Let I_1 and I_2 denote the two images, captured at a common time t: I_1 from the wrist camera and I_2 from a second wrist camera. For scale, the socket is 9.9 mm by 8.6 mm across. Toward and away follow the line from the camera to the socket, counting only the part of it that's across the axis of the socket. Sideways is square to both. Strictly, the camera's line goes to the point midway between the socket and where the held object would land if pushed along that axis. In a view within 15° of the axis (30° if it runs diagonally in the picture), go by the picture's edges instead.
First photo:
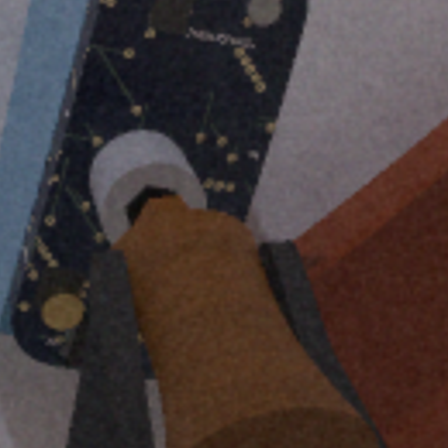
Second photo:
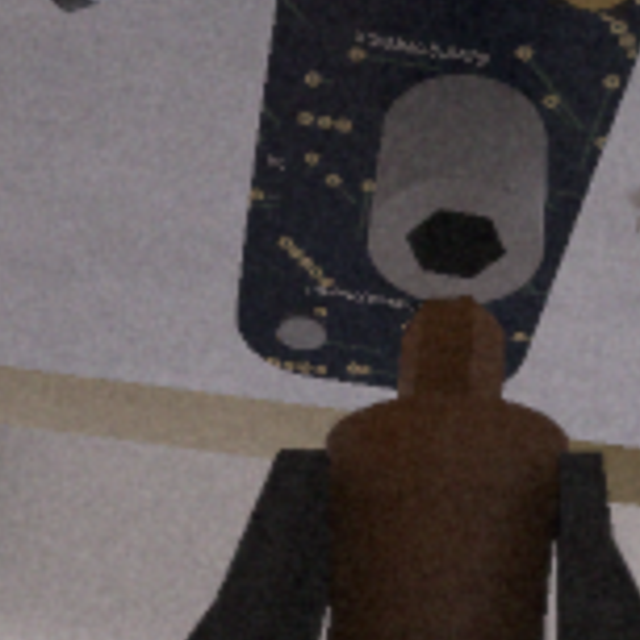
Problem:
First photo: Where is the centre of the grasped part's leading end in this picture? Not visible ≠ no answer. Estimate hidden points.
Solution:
(163, 217)
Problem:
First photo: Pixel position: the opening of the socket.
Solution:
(154, 212)
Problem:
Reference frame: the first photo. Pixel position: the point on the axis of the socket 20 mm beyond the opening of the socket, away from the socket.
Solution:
(178, 266)
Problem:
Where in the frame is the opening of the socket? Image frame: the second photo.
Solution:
(455, 244)
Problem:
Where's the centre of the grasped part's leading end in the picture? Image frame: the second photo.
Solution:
(454, 321)
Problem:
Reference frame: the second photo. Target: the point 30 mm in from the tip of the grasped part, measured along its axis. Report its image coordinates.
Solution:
(437, 599)
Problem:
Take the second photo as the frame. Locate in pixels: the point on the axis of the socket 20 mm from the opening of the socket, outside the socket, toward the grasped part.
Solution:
(444, 407)
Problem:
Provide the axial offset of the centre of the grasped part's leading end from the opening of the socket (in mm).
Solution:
7.8 mm
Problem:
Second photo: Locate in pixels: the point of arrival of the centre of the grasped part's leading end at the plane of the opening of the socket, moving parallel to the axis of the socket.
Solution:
(458, 262)
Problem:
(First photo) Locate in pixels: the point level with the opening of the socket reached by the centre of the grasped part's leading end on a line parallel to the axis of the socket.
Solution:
(154, 198)
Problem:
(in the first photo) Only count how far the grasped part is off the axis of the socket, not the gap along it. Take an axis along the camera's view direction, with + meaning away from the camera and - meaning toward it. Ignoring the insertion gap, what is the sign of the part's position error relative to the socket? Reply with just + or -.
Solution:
-
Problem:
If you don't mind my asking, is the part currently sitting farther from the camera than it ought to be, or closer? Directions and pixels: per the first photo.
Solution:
closer
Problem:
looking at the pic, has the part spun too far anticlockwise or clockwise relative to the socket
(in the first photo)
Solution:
anticlockwise
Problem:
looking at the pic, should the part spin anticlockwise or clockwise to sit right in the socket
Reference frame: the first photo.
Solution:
clockwise
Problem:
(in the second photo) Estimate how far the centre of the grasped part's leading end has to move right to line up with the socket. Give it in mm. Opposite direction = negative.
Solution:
-0.3
